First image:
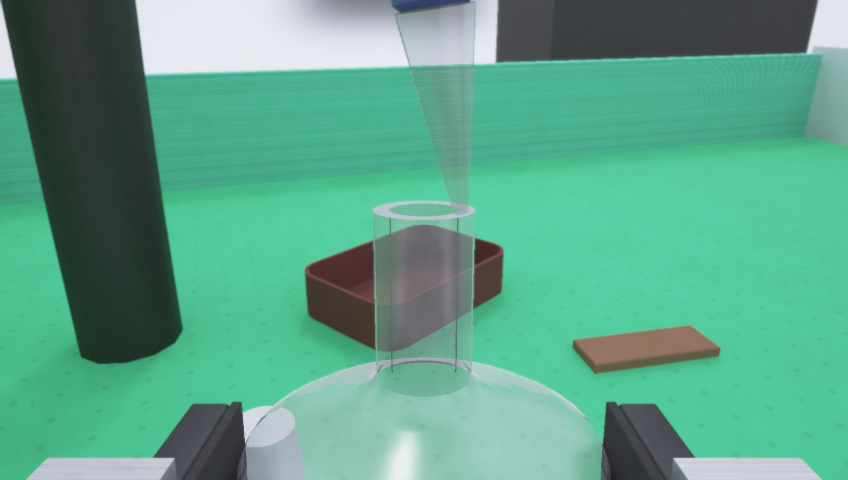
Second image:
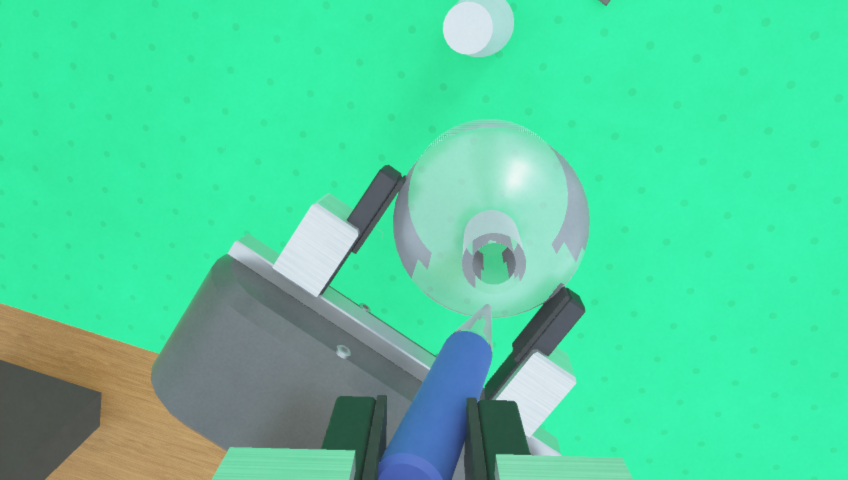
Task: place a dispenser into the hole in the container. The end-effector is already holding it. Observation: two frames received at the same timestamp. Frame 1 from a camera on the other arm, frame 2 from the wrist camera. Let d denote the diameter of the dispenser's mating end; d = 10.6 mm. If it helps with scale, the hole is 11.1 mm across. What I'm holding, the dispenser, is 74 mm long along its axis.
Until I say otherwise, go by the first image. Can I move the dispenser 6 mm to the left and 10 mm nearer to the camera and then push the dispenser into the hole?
No. That move goes the wrong way. Swing the dispenser's rear end 8° to the right and 6° further from the camera, pivoting on its leading end. Move the dispenser 6 mm to the left and 10 mm further from the camera. Then push it straight in.
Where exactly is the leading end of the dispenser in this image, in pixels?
[460, 212]
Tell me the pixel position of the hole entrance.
[424, 209]
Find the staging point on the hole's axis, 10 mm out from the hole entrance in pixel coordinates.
[424, 146]
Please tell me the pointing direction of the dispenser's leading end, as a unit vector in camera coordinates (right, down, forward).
[0.14, 0.93, 0.33]
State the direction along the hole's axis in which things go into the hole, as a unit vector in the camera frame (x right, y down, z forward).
[0.00, 0.97, 0.23]
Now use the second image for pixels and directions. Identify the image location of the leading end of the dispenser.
[487, 307]
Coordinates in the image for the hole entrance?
[493, 263]
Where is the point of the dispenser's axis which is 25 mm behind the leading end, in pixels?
[469, 348]
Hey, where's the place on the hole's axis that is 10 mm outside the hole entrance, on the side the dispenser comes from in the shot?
[495, 276]
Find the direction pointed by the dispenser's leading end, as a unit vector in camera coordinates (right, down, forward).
[0.25, -0.24, 0.94]
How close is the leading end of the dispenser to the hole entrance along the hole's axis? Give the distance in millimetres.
2 mm
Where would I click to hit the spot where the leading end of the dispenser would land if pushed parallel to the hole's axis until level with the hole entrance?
[487, 305]
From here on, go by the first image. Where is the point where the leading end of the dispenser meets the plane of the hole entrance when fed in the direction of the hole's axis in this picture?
[460, 222]
